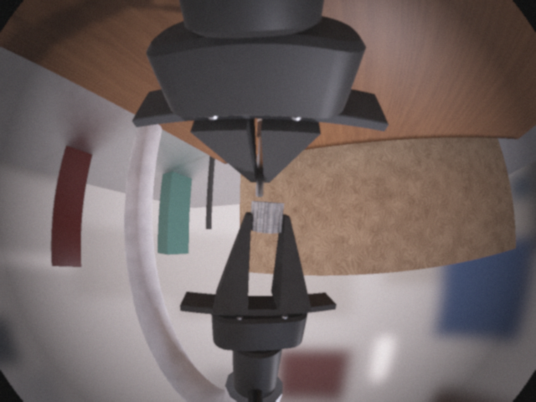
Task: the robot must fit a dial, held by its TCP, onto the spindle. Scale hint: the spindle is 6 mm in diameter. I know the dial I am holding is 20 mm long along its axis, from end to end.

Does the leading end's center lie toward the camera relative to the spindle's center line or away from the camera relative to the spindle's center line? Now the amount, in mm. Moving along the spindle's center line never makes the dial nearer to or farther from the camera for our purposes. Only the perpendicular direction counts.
Can't tell exactly from this view: probably between 13 mm toward and 3 mm away. I'd look again from closer, or from another side.
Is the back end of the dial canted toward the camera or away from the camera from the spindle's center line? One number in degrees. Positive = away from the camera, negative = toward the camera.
12
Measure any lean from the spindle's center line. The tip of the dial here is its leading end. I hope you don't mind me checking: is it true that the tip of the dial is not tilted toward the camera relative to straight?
No
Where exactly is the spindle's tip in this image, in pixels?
(259, 197)
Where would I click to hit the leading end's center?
(267, 202)
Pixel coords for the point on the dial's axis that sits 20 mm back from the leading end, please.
(265, 230)
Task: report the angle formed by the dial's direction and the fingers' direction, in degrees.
0 degrees
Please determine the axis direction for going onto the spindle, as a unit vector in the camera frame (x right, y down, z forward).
[0.03, -0.98, 0.19]
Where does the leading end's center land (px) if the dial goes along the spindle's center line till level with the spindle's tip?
(268, 195)
